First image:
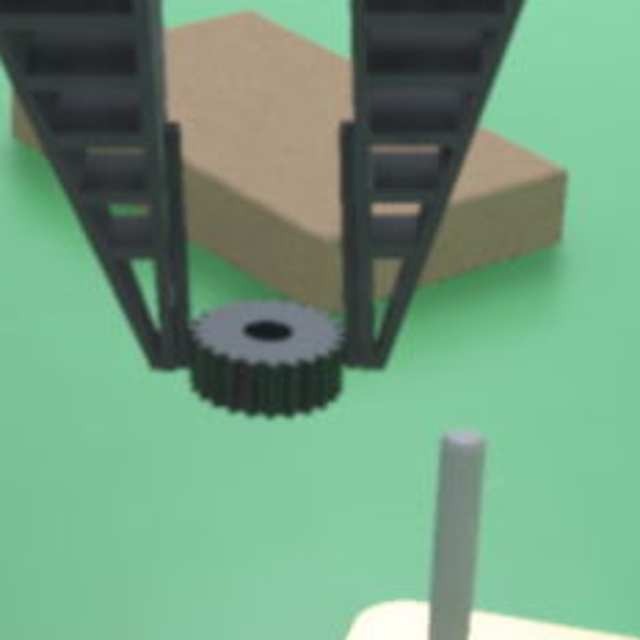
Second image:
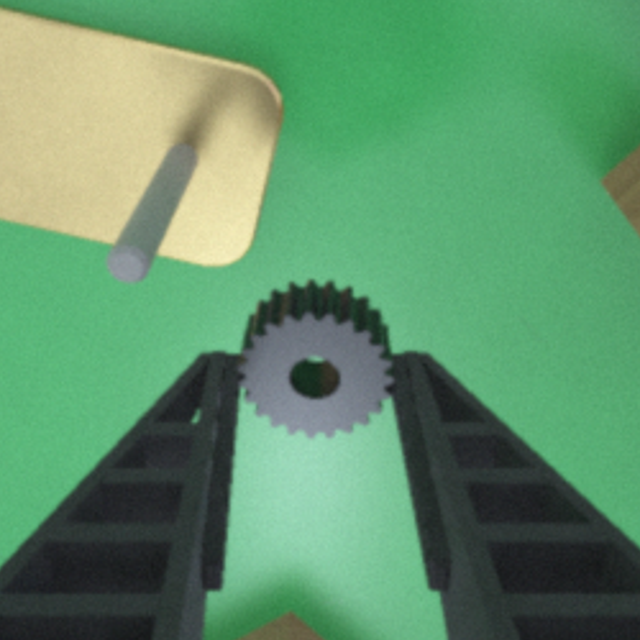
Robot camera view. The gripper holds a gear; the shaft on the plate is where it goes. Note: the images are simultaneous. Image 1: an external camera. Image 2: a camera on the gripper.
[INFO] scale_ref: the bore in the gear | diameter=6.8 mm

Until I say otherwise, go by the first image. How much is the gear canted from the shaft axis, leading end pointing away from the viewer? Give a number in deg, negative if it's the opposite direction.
-1

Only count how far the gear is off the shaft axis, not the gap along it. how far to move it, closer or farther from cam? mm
closer, 10.1 mm

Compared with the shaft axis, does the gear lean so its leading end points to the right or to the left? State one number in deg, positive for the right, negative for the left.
0
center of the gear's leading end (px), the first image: (266, 385)
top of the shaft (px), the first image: (463, 436)
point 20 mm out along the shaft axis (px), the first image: (474, 295)
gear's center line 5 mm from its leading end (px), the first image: (267, 351)
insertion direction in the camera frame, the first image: [-0.08, 0.84, 0.54]
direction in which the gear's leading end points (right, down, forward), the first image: [-0.08, 0.85, 0.53]
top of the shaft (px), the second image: (126, 267)
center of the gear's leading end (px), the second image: (316, 340)
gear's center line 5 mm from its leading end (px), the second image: (315, 364)
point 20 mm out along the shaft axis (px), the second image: (79, 359)
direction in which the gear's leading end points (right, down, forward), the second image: [0.07, -0.40, 0.91]
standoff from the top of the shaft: 0.3 mm
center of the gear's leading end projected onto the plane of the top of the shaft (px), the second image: (316, 339)
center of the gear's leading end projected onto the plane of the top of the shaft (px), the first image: (266, 387)
